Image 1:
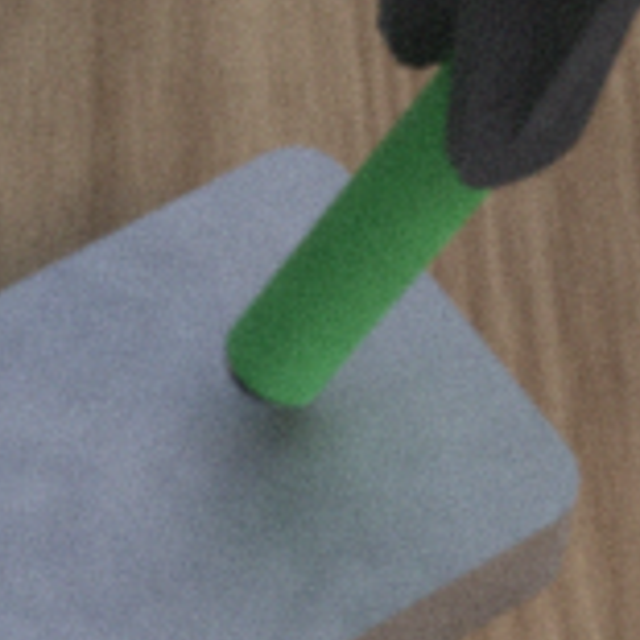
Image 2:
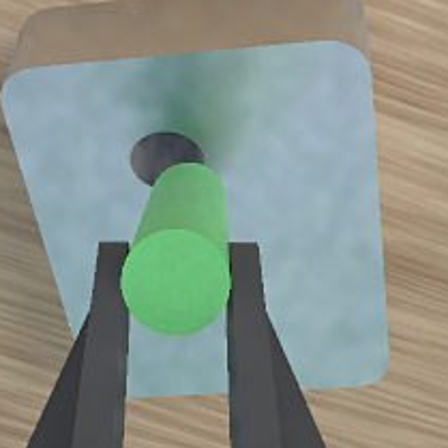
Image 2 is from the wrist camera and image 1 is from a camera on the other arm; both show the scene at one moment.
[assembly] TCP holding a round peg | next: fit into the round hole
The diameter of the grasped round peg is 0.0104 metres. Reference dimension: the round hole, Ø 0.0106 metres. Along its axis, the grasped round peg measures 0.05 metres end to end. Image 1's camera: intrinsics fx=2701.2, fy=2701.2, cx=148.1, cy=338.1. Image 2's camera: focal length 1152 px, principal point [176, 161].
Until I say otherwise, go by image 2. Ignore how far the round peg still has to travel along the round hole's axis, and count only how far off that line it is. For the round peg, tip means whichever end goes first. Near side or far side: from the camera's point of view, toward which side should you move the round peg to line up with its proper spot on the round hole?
Near side
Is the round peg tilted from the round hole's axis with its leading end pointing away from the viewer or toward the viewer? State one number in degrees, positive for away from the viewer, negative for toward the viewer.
32
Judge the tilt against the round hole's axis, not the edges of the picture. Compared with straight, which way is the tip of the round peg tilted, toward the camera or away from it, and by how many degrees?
Away from the camera, 32°
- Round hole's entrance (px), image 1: [278, 356]
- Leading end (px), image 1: [273, 361]
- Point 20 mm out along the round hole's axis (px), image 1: [280, 243]
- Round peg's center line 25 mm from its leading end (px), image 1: [413, 192]
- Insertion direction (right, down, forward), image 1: [0.03, 0.52, 0.85]
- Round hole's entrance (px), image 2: [167, 161]
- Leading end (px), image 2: [188, 199]
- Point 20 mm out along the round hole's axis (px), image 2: [155, 260]
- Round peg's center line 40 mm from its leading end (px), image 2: [179, 261]
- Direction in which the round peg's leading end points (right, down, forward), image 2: [0.04, -0.13, 0.99]
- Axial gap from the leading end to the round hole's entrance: 5.6 mm
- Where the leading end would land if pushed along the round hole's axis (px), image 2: [191, 174]
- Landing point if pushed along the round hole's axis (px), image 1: [273, 391]
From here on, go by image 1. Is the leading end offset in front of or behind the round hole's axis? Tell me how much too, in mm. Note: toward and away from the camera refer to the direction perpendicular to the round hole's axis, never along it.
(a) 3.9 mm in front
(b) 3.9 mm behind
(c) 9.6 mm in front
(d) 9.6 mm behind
a
